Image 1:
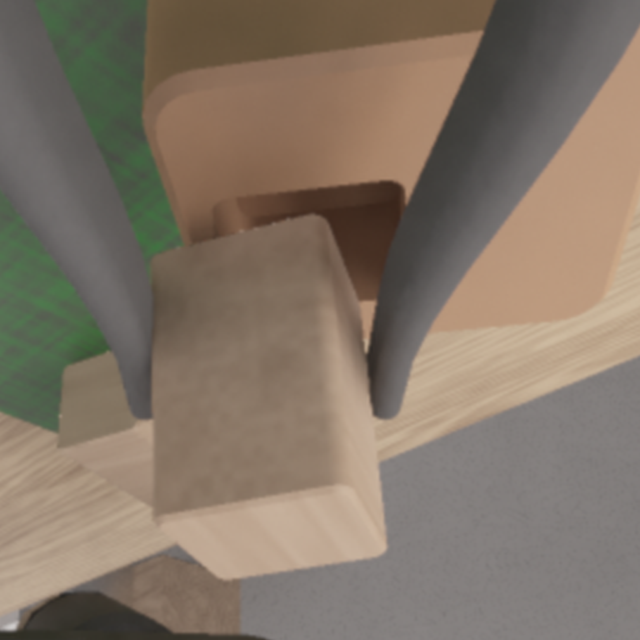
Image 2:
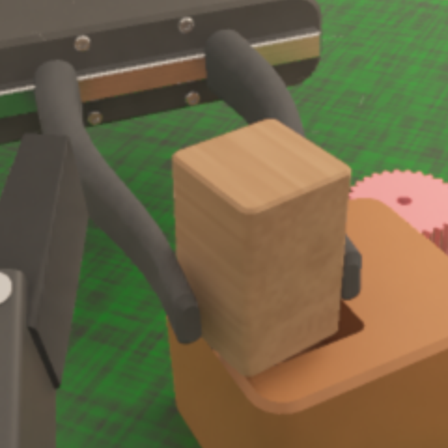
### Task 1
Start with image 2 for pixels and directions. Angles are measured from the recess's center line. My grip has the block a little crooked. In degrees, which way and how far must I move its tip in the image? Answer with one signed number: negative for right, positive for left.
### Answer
-2.4°

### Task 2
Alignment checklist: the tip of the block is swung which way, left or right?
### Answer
left

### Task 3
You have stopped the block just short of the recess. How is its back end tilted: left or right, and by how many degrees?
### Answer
Right, 2.4°

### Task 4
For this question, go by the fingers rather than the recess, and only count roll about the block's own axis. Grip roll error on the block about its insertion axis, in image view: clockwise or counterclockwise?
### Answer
counterclockwise

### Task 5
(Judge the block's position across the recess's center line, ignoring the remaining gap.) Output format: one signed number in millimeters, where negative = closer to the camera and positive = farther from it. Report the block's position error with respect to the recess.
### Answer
-7

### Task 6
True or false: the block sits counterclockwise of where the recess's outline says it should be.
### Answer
True.

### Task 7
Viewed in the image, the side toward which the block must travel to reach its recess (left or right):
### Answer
Right

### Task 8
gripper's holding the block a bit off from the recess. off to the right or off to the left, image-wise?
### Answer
to the left

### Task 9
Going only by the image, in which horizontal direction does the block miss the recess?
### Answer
Leftward
